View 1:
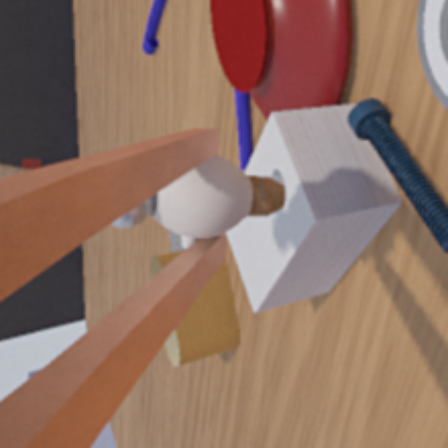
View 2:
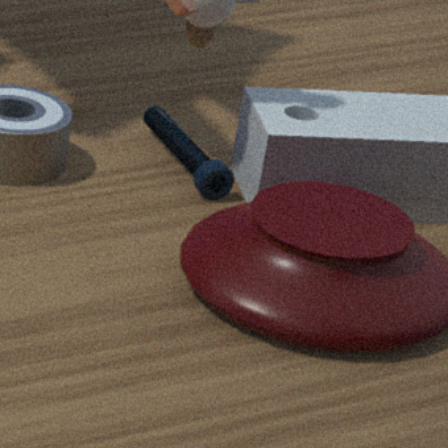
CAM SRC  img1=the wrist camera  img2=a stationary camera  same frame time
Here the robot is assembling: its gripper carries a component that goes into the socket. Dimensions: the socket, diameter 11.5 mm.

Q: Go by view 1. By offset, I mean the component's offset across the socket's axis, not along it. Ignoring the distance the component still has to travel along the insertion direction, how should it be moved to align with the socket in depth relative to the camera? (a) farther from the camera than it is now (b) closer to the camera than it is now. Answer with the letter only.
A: a
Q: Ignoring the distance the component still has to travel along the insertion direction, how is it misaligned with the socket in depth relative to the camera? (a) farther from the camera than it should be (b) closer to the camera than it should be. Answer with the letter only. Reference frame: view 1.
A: b
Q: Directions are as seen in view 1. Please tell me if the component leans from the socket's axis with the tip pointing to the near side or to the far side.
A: near side
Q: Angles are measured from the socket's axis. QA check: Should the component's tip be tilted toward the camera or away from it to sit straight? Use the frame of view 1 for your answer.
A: The tip should be tilted 2.7° away from the camera.
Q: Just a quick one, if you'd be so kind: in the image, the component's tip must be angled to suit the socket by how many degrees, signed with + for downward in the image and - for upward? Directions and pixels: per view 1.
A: -10.8°
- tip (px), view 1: [281, 196]
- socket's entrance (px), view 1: [278, 187]
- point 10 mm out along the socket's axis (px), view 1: [246, 193]
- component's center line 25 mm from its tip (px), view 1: [174, 195]
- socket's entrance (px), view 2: [301, 113]
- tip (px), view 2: [198, 42]
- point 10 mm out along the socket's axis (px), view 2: [307, 84]
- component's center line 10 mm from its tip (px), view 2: [203, 15]
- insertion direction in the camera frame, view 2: [-0.08, 0.84, 0.54]
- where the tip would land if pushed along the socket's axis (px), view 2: [192, 84]
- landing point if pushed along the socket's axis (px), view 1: [335, 186]
